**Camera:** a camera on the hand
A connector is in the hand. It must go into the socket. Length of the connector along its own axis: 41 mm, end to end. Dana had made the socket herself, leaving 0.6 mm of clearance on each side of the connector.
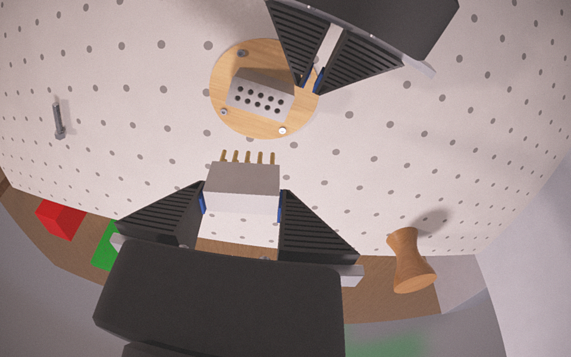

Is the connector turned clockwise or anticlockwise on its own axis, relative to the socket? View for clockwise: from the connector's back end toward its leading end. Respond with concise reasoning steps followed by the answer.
Across its leading end, its midline runs from [222, 155] to [274, 158]
Matched to the socket, that would run from [223, 150] to [273, 164]
So it's rolled about 16° anticlockwise
So: Anticlockwise

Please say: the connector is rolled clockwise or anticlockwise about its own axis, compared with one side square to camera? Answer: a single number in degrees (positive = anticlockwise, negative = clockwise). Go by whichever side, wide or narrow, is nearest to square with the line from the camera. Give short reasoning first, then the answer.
Across its leading end, its midline runs from [222, 155] to [274, 158]
Square to the camera, that would run from [222, 153] to [274, 161]
So it's rolled about 8° anticlockwise
So: 8

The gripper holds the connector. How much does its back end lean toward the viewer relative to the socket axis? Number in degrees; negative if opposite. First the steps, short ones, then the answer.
If it were straight, the connector would be seen about 38° from end-on
It's seen about 39° from end-on
Its back end leans 39 - 38 = 1° away from the viewer, so its leading end points toward the viewer
So: -1

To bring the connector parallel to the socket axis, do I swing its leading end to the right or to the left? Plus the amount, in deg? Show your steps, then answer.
Leading end at [248, 157]
30 mm back along its center line: [243, 189]
If it were straight, that would be at [241, 189]
The difference has a component of 1.9 px to the right
At about 1.73 px/mm, that's 1.9 / 1.73 = 1.1 mm
Its back end leans asin(1.1 / 30) = 2° that way, so its leading end points to the left
So: 2 degrees right

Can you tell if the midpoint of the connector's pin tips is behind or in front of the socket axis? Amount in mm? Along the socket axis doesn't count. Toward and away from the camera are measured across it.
23.1 mm behind

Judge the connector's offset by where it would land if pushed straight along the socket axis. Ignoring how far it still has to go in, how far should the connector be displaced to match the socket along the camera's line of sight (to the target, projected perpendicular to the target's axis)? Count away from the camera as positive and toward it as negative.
-23.1 mm
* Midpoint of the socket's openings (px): [259, 100]
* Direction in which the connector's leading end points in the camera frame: [-0.01, -0.69, 0.72]
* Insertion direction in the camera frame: [0.02, -0.67, 0.74]
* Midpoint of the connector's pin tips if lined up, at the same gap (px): [251, 127]
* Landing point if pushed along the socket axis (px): [255, 125]
